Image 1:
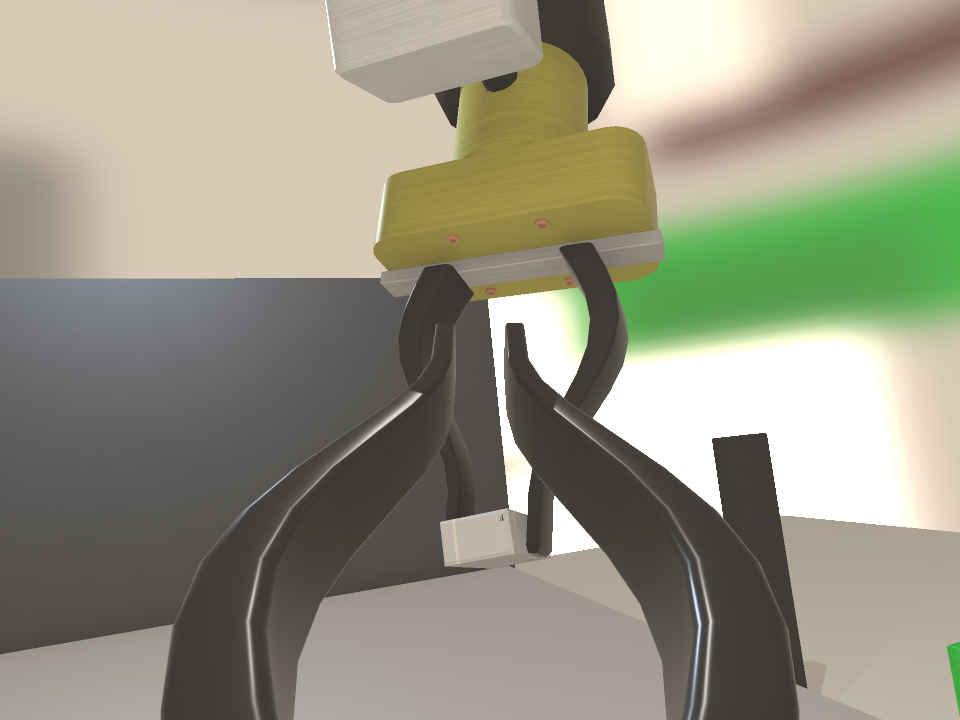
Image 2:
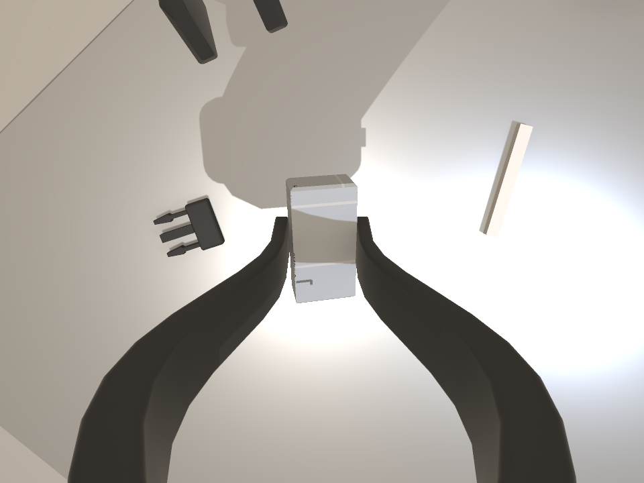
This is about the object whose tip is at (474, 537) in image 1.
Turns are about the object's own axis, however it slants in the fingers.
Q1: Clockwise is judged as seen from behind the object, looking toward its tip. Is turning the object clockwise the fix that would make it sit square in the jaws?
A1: no

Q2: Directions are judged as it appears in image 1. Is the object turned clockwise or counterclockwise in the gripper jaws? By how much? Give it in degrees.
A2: counterclockwise, 11 degrees

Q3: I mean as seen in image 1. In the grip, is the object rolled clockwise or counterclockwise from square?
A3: counterclockwise

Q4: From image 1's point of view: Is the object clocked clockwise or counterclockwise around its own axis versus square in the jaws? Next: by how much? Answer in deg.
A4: counterclockwise, 11 degrees

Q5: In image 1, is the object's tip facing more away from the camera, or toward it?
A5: toward
